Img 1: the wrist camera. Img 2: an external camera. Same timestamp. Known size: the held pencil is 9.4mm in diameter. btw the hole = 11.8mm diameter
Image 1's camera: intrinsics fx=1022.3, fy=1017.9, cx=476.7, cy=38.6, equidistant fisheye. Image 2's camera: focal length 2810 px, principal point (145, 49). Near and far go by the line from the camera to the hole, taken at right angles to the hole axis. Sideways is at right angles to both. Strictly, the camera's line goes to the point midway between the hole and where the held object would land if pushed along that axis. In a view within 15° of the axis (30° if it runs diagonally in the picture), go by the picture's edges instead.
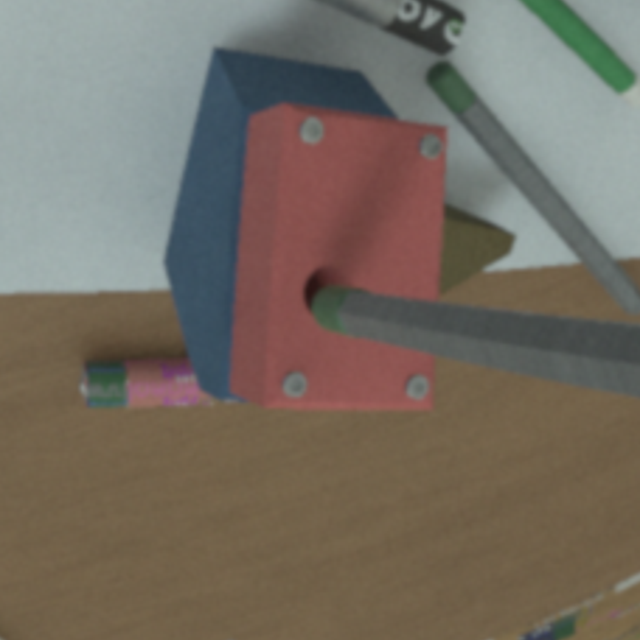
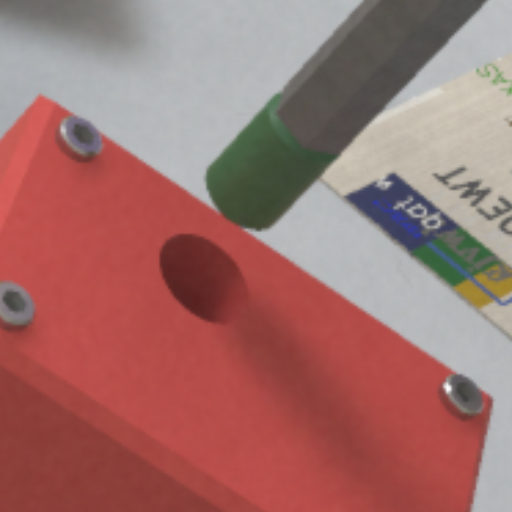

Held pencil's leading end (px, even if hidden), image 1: (332, 308)
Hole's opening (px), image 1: (329, 293)
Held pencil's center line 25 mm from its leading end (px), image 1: (383, 317)
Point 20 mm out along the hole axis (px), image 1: (368, 297)
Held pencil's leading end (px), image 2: (237, 200)
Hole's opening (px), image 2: (204, 278)
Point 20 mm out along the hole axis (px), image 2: (308, 175)
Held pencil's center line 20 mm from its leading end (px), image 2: (341, 89)
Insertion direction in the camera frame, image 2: [-0.53, 0.59, 0.61]
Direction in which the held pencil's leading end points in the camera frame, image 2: [-0.52, 0.61, 0.60]
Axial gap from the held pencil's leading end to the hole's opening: 9 mm
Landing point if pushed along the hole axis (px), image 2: (189, 247)
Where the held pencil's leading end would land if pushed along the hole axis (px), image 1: (315, 305)
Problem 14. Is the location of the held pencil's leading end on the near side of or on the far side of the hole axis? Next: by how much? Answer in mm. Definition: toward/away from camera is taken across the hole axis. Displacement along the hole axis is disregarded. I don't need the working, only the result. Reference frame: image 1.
3 mm to the near side
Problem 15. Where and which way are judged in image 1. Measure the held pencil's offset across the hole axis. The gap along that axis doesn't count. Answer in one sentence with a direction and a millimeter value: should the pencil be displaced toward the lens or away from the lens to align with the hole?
It should be displaced 3 mm away from the lens.
